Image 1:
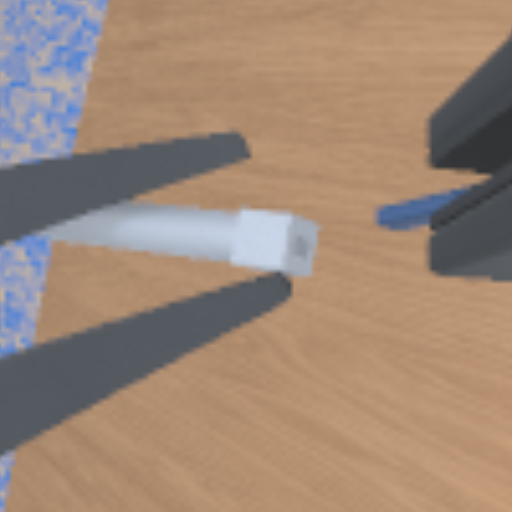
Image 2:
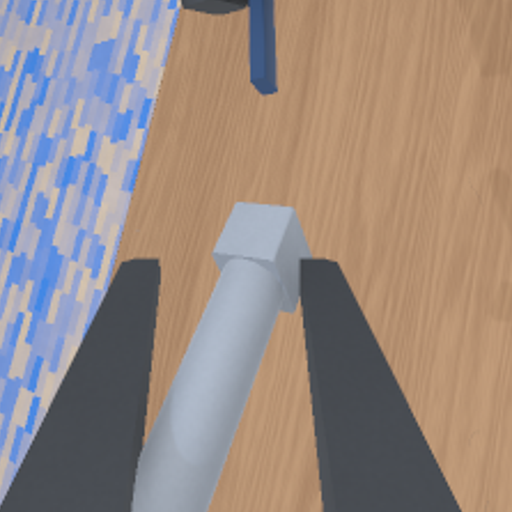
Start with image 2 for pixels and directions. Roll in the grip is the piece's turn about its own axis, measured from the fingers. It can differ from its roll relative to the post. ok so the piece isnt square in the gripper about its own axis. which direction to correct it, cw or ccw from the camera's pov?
cw
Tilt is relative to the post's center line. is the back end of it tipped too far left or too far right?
left
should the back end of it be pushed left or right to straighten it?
right
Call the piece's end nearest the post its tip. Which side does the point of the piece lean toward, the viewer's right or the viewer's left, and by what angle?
The viewer's right, 20°
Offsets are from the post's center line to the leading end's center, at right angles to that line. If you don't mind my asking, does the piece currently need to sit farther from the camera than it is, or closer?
closer
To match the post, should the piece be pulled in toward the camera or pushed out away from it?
Pulled in
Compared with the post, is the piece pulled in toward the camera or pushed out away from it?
Pushed out
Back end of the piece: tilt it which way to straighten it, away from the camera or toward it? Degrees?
Away from the camera, 19°
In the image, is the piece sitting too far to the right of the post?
Yes
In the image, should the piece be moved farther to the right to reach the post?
No
